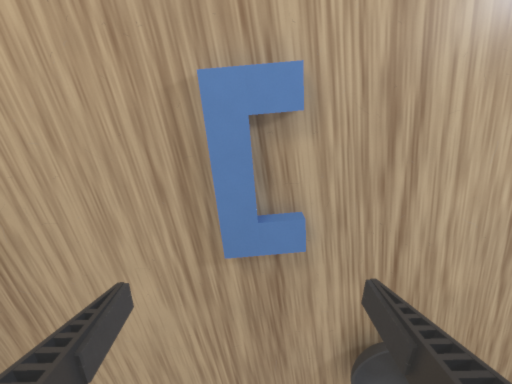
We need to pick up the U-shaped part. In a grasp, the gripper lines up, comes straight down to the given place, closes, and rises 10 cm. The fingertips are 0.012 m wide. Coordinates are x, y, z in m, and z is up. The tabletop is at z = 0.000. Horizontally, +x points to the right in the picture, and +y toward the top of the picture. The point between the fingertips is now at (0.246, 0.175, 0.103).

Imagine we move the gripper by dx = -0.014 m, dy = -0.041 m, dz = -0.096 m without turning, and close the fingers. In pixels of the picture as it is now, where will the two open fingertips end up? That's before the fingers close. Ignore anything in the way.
(176, 249) and (287, 248)

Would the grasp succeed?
No
